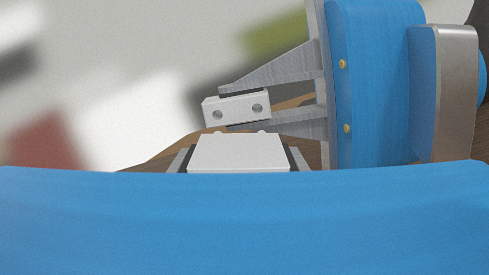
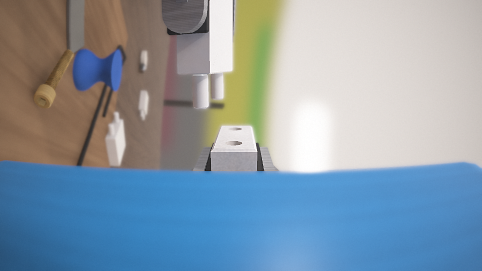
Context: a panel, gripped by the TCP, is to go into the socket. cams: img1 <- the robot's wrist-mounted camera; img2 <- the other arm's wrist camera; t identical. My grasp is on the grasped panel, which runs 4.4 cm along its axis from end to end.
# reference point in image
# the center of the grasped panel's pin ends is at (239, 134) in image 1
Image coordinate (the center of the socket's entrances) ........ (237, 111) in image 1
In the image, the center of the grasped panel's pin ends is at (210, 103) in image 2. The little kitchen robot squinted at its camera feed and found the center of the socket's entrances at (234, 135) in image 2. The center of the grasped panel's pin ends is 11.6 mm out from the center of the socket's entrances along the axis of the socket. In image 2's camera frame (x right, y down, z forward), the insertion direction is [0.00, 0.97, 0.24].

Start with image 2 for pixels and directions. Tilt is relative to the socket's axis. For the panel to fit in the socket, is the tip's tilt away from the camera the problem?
Yes

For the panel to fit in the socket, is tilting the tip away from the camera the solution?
No

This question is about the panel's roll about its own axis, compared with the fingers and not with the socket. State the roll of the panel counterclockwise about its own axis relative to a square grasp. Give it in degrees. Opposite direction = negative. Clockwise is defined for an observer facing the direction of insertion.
0

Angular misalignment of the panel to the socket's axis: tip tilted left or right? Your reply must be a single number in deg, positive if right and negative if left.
0

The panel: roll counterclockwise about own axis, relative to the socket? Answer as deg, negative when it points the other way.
-9
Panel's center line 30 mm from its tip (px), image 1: (239, 163)
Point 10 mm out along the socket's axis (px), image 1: (236, 117)
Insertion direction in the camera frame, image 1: [0.03, -0.36, 0.93]
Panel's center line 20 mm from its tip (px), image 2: (209, 45)
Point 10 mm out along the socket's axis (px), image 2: (234, 107)
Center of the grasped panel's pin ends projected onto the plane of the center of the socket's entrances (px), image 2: (210, 135)
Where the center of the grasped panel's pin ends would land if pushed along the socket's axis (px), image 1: (240, 127)
